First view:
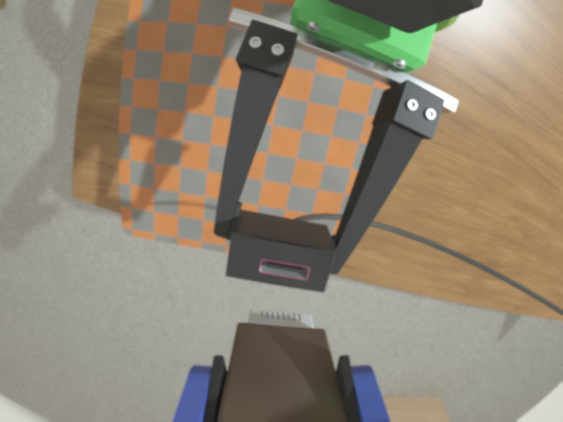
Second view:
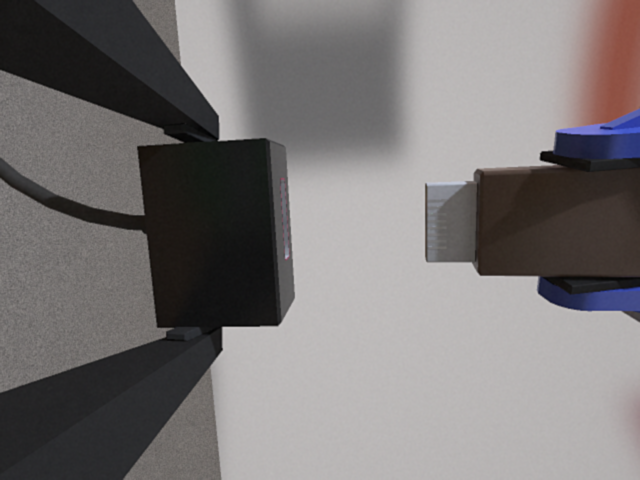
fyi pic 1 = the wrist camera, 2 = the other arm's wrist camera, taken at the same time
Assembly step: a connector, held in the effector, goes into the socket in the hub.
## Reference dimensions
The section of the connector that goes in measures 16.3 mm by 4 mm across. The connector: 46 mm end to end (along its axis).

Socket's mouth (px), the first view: (284, 269)
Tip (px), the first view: (279, 318)
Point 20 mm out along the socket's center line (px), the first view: (285, 301)
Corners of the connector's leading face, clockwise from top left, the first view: (249, 308), (311, 313), (309, 326), (248, 321)
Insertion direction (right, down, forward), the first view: [0.00, -0.30, 0.95]
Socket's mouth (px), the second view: (284, 219)
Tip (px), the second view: (425, 222)
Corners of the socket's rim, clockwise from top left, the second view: (280, 179), (284, 179), (289, 255), (285, 259)
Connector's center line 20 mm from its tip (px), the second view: (529, 220)
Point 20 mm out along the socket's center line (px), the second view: (377, 215)
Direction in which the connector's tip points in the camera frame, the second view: [-0.98, 0.01, 0.20]
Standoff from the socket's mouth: 30 mm
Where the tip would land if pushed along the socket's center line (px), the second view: (284, 228)
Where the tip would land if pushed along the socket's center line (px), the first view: (280, 266)

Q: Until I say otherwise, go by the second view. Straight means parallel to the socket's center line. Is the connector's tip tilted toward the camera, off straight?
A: No.

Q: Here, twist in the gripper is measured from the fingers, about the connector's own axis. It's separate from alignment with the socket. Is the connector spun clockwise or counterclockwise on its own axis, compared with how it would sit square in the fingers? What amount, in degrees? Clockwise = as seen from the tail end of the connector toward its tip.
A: 6.1 deg clockwise

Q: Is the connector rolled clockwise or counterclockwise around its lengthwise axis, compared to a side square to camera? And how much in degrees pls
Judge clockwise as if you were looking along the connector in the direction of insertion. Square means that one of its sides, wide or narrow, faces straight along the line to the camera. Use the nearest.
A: 11.6 deg counterclockwise

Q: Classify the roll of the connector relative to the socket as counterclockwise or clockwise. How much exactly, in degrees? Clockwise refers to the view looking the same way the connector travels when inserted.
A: 5.0 deg counterclockwise

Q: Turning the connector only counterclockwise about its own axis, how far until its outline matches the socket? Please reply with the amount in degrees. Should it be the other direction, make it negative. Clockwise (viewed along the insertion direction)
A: -5.0

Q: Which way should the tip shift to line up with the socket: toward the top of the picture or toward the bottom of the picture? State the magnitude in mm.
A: 2 mm up

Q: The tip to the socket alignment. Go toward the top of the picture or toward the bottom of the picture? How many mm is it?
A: 2 mm up

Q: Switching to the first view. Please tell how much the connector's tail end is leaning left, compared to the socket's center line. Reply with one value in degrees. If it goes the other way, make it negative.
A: -0.7

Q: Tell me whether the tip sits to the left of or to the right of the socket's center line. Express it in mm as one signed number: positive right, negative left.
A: -2
